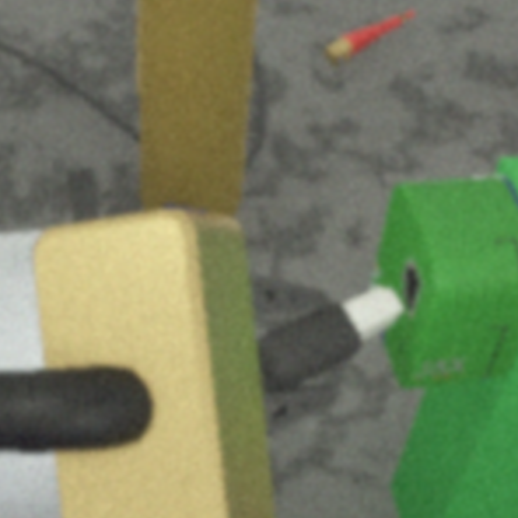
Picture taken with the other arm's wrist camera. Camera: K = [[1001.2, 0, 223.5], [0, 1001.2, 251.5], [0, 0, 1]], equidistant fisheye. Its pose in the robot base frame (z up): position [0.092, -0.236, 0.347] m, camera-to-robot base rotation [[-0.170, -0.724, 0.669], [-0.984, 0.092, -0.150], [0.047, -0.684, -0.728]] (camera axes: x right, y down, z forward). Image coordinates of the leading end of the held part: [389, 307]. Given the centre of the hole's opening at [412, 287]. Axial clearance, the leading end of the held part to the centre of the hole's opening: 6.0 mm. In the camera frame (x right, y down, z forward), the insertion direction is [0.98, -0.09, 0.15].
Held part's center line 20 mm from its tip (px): [327, 337]
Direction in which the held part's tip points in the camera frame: [0.85, -0.35, 0.40]
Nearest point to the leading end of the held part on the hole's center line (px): [390, 290]
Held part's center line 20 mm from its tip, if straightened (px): [315, 316]
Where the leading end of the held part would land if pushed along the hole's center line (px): [411, 305]

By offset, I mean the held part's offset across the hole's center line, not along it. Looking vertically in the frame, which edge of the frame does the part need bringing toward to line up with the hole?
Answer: The top edge

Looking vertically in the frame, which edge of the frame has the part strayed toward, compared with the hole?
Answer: The bottom edge

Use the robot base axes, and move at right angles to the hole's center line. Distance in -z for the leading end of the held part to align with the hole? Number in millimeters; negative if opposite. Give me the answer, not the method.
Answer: -4.7

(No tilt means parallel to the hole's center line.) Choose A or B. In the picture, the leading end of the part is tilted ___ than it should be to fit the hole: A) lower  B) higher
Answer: B

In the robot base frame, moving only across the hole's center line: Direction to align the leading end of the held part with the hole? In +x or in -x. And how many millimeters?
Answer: +x, 2.0 mm

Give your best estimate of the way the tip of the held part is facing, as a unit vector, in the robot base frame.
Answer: [0.37, -0.93, -0.01]

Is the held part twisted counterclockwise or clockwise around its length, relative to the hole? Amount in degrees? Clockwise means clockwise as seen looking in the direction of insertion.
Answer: Can't tell exactly from this view: somewhere between 49 deg clockwise and 12 deg clockwise. A closer look or another angle would help.

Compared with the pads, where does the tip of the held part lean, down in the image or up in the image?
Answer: Up

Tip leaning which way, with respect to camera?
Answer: Away from the camera.

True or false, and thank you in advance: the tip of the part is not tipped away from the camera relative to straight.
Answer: False

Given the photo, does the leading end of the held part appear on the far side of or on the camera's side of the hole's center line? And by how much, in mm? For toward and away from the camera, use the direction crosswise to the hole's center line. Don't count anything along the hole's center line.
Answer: Hard to tell from this view: probably between 0.0 mm and 12.0 mm to the far side. I'd look again from closer, or from another side.
